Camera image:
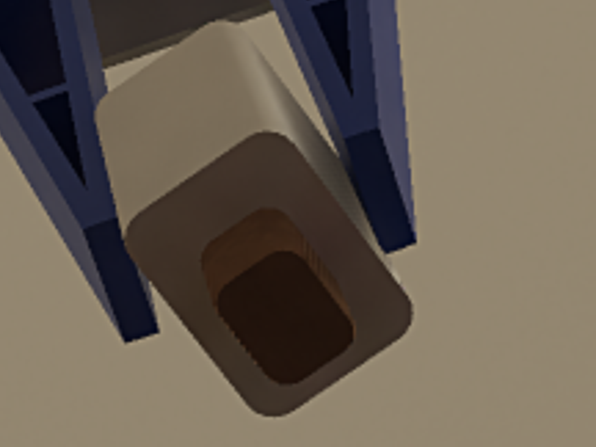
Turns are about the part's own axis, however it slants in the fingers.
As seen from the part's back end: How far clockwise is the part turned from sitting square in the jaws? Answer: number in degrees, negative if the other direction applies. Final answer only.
17

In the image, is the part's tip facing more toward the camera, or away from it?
Toward

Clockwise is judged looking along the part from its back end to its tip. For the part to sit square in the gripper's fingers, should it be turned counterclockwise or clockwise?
Counterclockwise

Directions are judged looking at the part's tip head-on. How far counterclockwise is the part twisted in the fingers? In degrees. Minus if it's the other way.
17
